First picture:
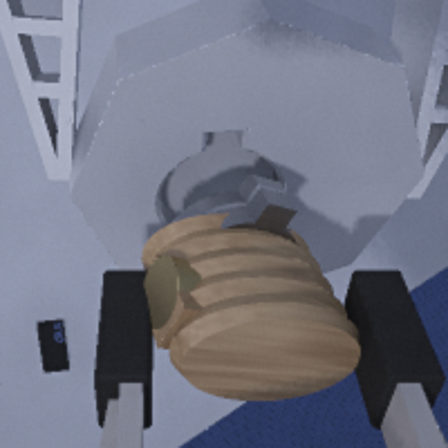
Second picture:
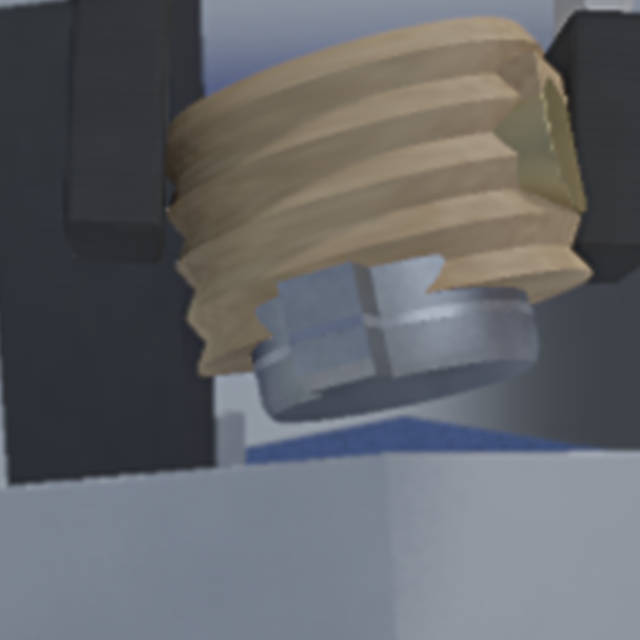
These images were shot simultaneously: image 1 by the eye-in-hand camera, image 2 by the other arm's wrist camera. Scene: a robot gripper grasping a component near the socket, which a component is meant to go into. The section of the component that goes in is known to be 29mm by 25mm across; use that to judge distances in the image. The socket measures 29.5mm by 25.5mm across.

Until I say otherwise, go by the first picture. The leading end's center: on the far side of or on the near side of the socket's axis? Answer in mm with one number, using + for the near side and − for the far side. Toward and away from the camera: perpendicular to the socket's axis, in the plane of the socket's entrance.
-0.8
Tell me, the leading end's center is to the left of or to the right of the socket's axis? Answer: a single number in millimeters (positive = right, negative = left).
-1.9
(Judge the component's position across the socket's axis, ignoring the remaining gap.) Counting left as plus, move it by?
-1.9 mm
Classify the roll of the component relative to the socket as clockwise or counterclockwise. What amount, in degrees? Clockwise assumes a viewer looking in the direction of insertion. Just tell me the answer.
Clockwise, 27 degrees
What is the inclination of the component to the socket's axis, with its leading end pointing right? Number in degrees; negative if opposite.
-8
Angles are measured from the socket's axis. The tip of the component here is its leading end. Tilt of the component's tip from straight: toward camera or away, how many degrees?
Toward, 2°
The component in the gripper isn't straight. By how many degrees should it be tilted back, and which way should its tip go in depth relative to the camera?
2°, tip away from the camera
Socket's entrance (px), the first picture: (220, 199)
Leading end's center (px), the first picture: (220, 237)
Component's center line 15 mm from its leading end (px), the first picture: (246, 296)
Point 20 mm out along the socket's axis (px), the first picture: (239, 273)
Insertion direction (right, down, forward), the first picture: [-0.09, -0.58, 0.81]
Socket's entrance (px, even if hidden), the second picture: (392, 498)
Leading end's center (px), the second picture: (402, 392)
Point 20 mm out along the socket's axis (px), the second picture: (378, 274)
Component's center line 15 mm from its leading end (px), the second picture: (368, 230)
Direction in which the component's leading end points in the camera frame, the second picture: [0.20, 0.98, -0.07]
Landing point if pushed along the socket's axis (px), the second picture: (408, 499)
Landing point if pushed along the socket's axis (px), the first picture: (212, 204)
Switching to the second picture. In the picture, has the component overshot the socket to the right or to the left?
It has overshot to the right.
